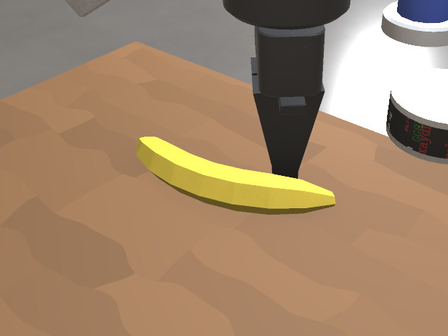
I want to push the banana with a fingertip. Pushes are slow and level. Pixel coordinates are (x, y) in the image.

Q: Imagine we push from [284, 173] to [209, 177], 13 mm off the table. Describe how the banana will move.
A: It slides, and turns clockwise by about 10° (seen from above).
